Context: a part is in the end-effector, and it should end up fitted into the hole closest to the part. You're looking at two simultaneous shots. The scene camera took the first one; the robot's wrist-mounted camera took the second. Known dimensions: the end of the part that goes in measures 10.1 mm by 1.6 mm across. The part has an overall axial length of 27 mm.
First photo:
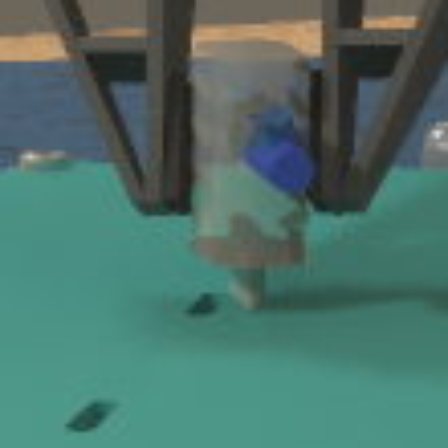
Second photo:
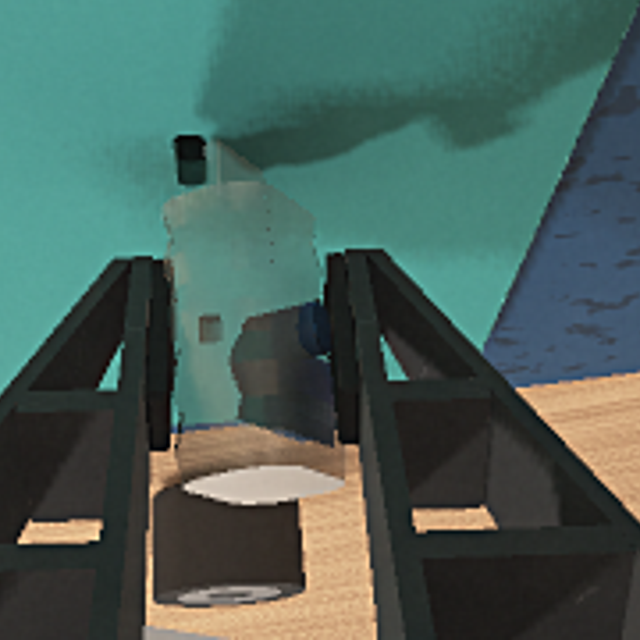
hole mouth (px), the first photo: [207, 303]
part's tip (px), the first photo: [246, 301]
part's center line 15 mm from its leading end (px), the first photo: [249, 162]
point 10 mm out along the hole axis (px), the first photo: [206, 211]
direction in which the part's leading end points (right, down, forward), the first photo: [0.00, 0.98, 0.21]
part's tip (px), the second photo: [234, 158]
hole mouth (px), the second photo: [191, 161]
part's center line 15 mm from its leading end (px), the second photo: [250, 327]
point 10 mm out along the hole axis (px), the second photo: [194, 269]
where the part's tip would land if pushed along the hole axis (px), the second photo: [234, 155]
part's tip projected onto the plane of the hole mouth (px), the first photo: [246, 303]
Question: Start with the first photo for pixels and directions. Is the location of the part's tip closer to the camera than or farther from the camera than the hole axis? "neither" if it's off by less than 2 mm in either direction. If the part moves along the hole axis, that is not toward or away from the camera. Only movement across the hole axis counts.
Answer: neither
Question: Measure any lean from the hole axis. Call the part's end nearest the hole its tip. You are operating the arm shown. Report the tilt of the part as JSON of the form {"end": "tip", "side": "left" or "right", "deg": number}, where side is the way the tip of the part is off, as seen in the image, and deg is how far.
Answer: {"end": "tip", "side": "left", "deg": 2}
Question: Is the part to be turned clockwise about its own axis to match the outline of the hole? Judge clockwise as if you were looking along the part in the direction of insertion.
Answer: yes
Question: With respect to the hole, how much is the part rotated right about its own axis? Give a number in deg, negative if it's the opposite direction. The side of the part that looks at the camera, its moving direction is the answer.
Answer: 26
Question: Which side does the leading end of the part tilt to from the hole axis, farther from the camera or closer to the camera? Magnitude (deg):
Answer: 1° farther
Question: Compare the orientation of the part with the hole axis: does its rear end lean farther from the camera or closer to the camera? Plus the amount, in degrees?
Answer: 1° closer
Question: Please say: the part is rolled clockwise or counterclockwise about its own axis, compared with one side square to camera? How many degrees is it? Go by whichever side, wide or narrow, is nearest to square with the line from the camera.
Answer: 15° counterclockwise
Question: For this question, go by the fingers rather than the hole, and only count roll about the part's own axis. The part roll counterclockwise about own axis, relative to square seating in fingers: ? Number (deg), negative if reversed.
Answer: 26
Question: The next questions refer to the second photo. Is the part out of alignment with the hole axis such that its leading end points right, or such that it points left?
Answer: left
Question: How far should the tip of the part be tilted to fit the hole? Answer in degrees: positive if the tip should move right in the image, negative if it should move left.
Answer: +2°
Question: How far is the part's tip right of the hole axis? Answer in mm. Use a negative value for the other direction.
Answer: 4.1
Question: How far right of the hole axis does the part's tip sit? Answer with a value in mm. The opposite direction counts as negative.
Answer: 4.1
